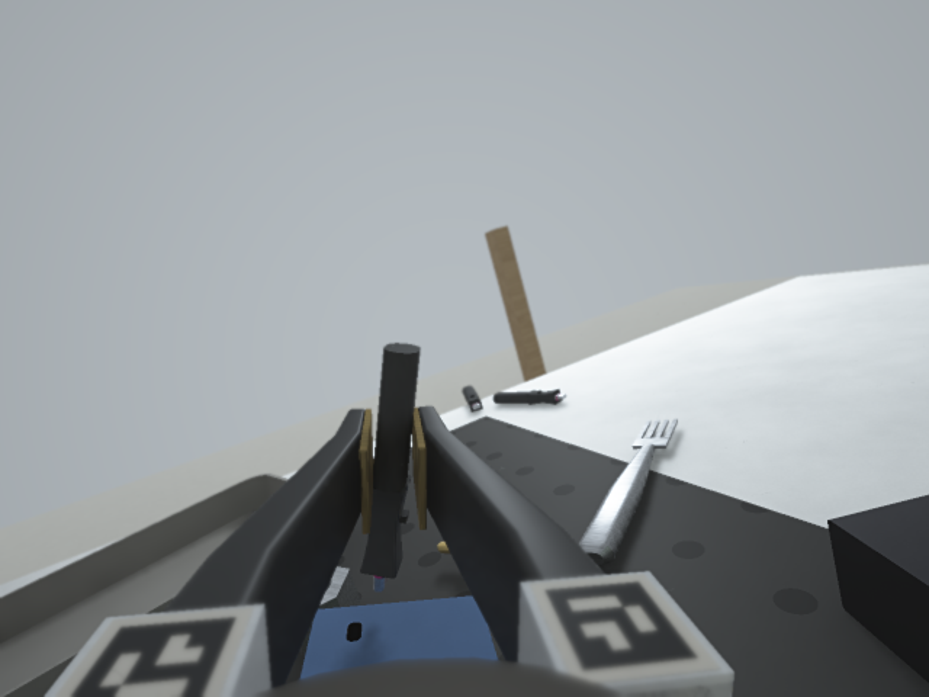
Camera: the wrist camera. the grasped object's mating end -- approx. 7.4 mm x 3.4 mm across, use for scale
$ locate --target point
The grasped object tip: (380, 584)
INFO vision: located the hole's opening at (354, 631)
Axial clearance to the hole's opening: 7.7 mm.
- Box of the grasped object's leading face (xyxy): [372, 576, 387, 592]
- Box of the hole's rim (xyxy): [346, 622, 361, 641]
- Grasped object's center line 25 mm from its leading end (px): (387, 511)
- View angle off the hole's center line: 54 degrees
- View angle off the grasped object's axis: 52 degrees
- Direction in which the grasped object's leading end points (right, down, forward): [-0.11, 0.97, 0.21]
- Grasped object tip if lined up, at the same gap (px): (353, 606)
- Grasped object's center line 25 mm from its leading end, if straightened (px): (377, 507)
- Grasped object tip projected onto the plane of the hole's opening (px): (380, 607)
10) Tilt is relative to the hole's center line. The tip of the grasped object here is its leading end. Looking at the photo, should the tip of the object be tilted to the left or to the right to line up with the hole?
To the right.
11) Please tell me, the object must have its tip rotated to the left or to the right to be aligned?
To the right.
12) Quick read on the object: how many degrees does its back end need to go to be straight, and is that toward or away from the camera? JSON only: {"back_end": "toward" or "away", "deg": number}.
{"back_end": "away", "deg": 6}
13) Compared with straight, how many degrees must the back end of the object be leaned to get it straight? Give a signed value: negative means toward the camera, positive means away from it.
+6°
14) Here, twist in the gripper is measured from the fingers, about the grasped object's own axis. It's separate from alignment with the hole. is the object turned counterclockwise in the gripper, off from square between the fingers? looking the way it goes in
no
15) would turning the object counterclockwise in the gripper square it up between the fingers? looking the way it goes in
yes
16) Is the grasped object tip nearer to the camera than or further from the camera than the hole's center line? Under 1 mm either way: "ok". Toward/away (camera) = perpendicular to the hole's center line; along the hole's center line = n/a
Further
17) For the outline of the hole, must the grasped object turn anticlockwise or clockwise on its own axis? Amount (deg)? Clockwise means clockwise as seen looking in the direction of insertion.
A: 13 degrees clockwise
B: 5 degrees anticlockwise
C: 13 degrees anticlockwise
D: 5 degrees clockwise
C
